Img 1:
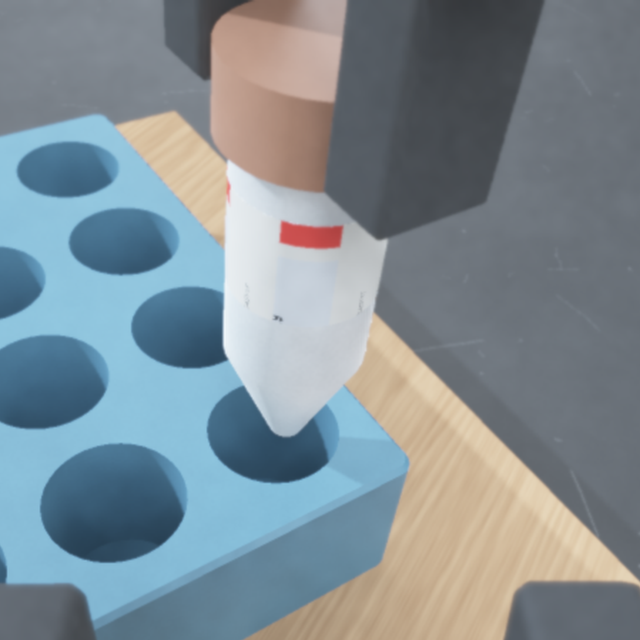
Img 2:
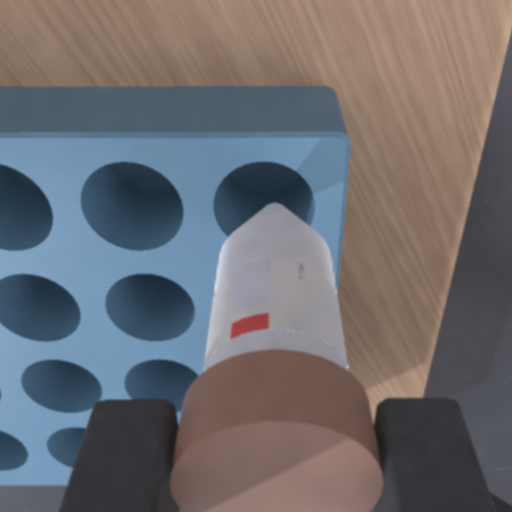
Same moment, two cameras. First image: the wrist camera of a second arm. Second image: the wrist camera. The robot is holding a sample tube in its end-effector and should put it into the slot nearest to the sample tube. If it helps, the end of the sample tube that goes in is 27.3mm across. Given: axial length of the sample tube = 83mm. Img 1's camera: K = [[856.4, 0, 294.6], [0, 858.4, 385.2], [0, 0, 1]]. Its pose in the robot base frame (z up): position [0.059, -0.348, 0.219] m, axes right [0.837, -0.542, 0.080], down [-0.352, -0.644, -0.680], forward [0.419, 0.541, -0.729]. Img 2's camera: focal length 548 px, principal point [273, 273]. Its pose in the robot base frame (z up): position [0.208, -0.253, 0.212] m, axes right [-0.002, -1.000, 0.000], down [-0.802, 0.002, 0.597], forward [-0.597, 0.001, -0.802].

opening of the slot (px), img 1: [273, 429]
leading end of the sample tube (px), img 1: [285, 424]
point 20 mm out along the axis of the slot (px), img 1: [279, 365]
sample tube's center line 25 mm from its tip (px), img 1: [294, 339]
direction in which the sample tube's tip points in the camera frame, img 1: [-0.08, 0.68, 0.73]
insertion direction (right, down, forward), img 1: [-0.08, 0.68, 0.73]
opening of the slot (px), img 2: [264, 208]
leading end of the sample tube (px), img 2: [274, 213]
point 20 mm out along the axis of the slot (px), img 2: [263, 247]
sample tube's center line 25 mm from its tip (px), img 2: [275, 267]
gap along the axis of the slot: 4.5 mm
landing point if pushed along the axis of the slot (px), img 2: [274, 205]
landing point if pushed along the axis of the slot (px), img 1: [284, 437]
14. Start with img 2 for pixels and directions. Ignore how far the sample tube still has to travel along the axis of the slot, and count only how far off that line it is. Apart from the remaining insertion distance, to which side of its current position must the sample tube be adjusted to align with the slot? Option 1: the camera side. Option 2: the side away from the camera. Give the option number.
2
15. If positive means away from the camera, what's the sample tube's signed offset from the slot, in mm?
-0.9 mm
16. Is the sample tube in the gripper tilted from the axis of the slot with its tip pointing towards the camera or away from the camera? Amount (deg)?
0°
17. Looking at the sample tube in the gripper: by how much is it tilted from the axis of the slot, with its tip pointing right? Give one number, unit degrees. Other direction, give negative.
0
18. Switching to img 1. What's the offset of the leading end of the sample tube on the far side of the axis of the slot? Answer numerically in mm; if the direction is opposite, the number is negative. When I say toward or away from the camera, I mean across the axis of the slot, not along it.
-1.9
